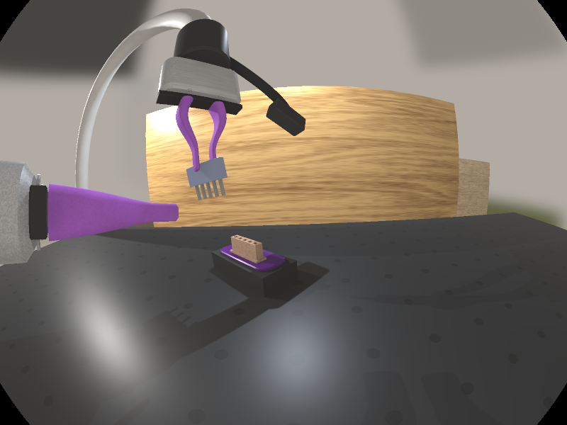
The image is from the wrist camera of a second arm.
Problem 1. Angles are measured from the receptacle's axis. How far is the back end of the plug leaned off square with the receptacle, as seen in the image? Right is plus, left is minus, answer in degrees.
-9°
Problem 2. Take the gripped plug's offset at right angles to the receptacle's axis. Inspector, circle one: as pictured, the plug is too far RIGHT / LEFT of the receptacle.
Left
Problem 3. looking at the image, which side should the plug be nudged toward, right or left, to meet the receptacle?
right
